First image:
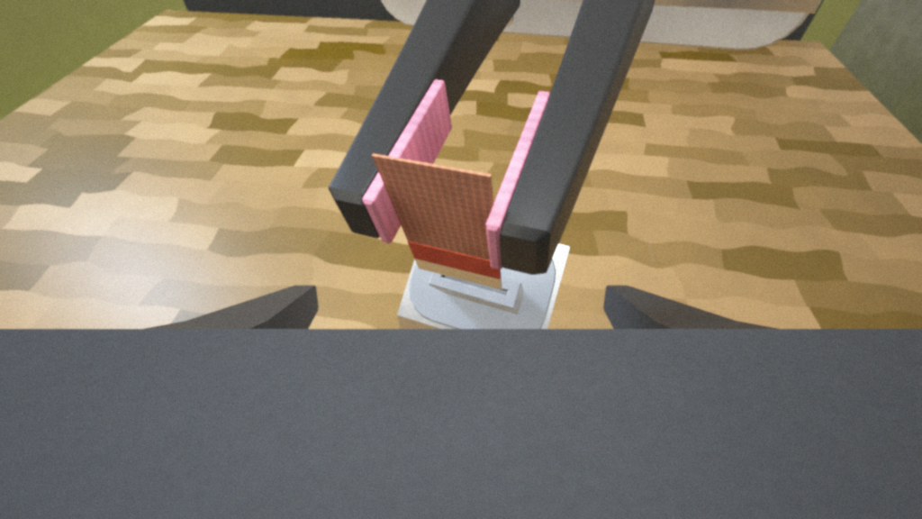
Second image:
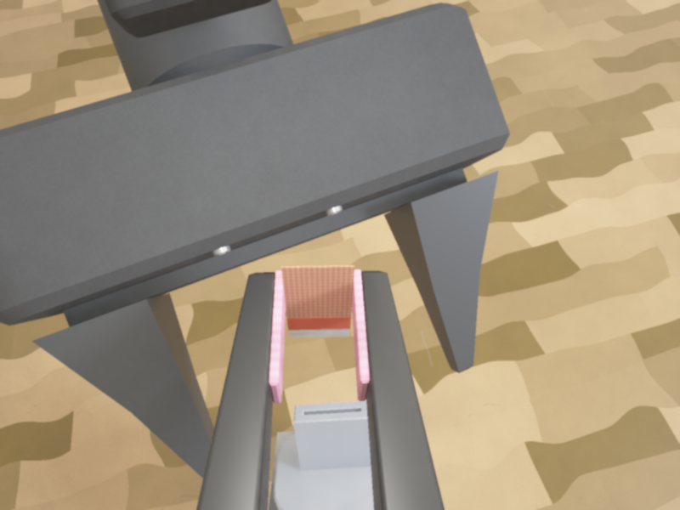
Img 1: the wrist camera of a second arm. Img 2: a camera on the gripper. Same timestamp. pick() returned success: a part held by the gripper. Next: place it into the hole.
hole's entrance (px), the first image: (473, 283)
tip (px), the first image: (459, 277)
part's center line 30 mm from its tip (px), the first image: (431, 173)
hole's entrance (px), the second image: (332, 410)
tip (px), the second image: (319, 335)
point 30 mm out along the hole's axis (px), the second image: (325, 336)
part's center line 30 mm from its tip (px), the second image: (318, 271)
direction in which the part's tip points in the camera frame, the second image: [-0.02, 0.65, 0.76]
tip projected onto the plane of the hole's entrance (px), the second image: (326, 406)
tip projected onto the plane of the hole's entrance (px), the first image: (478, 292)
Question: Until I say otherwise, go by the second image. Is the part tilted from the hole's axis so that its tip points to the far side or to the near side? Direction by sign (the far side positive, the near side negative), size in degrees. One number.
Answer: 20
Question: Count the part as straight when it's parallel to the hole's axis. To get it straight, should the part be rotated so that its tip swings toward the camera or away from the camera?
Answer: Toward the camera
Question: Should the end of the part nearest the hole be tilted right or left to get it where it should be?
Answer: right
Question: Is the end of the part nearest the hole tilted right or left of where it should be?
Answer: left
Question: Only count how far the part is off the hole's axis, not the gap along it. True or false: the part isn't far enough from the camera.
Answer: False
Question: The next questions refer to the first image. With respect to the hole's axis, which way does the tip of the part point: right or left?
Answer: left
